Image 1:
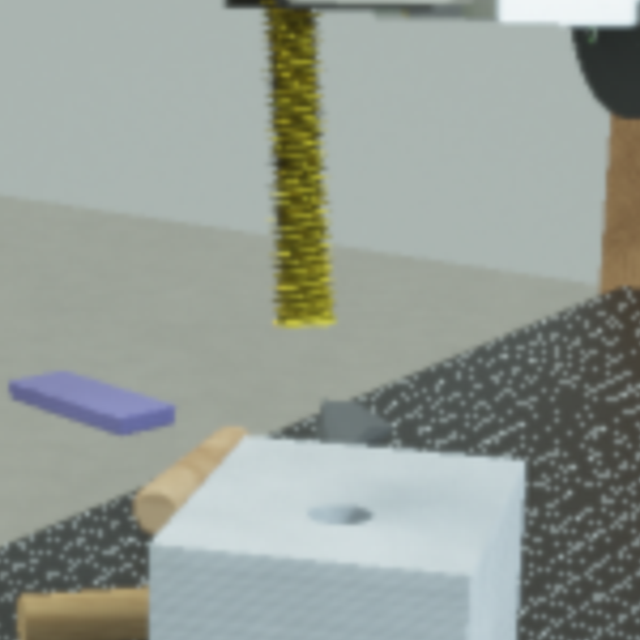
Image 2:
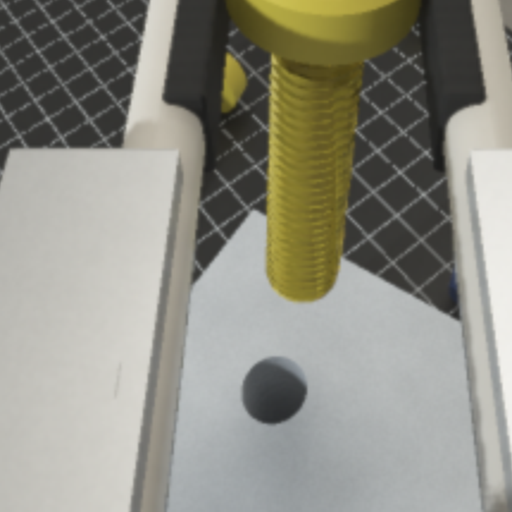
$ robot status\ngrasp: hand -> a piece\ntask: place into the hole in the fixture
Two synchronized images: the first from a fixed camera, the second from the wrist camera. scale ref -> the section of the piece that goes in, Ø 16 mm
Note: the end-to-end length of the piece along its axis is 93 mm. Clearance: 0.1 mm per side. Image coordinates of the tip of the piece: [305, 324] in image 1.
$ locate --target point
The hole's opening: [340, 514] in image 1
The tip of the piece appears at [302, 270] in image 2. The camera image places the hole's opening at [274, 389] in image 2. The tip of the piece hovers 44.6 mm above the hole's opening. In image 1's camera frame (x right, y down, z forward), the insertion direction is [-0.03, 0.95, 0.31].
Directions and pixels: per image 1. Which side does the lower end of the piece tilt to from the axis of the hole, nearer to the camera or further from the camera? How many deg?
8.3° nearer

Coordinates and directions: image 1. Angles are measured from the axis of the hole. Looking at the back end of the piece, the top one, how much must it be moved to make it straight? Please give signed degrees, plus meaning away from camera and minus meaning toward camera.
-8.3°

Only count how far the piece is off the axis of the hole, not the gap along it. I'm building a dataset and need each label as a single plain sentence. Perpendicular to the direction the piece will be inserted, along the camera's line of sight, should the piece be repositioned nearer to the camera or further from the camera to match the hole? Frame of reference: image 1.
It should be repositioned nearer to the camera.

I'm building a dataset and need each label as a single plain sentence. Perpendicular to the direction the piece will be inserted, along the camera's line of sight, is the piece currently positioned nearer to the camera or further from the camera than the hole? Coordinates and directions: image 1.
It is positioned further from the camera.

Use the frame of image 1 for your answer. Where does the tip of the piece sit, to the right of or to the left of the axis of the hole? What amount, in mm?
9.8 mm left

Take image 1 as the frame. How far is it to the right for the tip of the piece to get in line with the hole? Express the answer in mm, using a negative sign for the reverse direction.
9.8

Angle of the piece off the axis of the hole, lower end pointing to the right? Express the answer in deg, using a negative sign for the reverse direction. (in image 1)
4.3

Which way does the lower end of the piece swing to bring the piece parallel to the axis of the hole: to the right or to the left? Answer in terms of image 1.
left
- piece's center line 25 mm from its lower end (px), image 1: [300, 219]
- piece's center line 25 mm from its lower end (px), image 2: [307, 202]
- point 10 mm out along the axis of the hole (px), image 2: [268, 371]
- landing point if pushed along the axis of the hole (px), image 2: [324, 364]
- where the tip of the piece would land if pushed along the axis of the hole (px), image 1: [300, 501]
